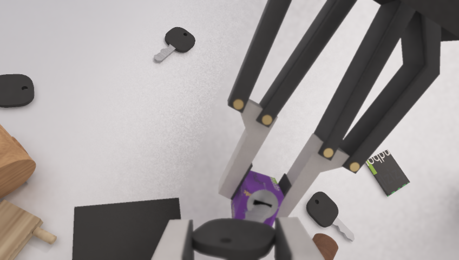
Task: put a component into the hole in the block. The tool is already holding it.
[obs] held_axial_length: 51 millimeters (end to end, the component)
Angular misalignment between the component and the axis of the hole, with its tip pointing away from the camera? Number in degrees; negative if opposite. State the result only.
15.9
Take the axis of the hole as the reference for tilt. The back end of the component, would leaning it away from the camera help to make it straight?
Yes
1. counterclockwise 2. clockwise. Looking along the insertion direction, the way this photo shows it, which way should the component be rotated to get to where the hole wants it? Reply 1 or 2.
2
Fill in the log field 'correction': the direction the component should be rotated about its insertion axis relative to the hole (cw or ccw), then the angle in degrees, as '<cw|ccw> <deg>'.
cw 19.3
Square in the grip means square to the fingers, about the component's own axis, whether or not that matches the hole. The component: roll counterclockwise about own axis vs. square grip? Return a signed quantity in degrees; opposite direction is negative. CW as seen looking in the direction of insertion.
-2.0
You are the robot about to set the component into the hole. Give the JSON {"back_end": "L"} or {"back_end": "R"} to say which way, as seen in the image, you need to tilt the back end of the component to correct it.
{"back_end": "R"}
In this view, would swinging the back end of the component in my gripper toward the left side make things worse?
Yes
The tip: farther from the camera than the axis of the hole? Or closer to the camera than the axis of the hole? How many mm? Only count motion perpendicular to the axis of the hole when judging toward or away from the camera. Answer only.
0.0 mm
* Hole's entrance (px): (262, 204)
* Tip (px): (263, 207)
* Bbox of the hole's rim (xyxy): [252, 199, 272, 209]
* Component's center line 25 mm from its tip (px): (246, 225)
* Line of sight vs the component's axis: 21.9 degrees
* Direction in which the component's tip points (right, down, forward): [0.37, -0.03, 0.93]
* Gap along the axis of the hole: 2.9 mm
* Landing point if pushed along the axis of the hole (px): (262, 204)
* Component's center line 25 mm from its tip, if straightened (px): (272, 237)
